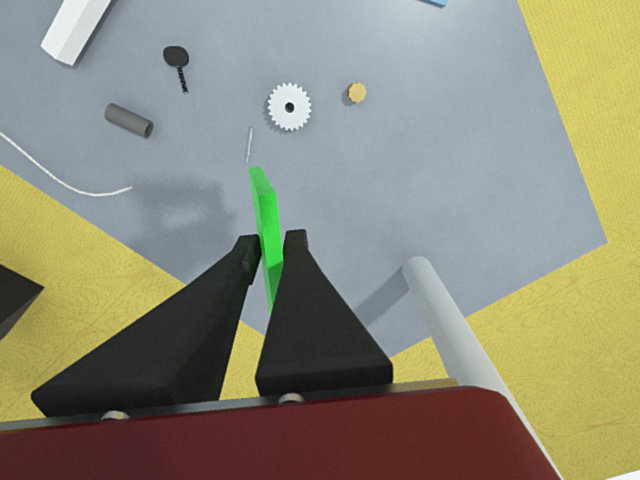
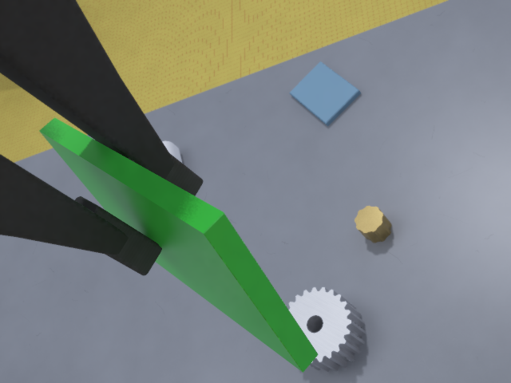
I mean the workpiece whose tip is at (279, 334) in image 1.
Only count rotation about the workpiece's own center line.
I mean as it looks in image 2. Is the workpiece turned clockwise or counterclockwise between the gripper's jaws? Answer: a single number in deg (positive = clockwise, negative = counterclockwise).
15
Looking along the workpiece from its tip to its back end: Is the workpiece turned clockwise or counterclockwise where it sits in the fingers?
clockwise
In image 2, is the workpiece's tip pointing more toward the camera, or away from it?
toward
